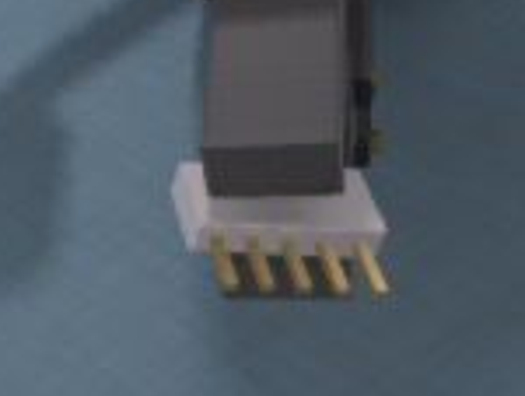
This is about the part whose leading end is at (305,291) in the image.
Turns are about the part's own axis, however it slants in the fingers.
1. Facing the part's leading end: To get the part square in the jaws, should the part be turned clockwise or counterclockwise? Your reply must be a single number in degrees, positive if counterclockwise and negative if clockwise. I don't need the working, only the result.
20
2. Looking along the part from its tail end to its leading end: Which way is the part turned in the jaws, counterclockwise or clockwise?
counterclockwise
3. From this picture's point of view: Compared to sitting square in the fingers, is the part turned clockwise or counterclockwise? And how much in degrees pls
clockwise, 20 deg
